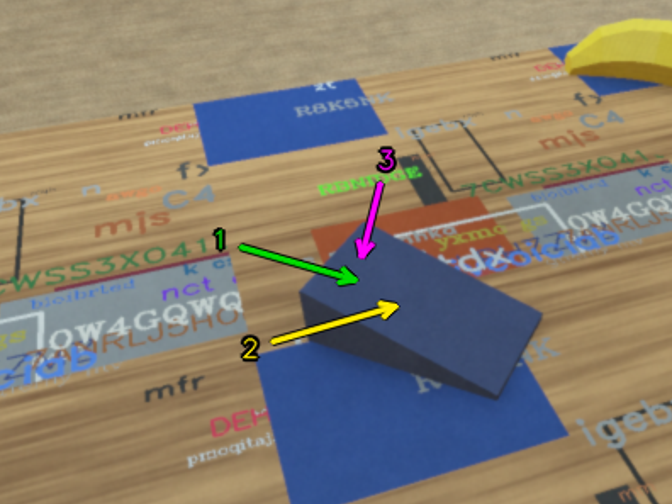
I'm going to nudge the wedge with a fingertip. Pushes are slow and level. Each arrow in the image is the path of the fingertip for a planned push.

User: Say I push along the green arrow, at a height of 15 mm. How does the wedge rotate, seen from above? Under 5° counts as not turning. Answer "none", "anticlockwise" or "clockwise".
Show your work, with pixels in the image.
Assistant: The push goes from [241, 247] to [354, 279].
In the image, it goes mostly right.
The center of mass is at [402, 306]. Projected to the push's height, it's at [401, 292].
The push's line passes through the center of mass.
Pushing right, through the center of mass, slides it with almost no turn.
Answer: none
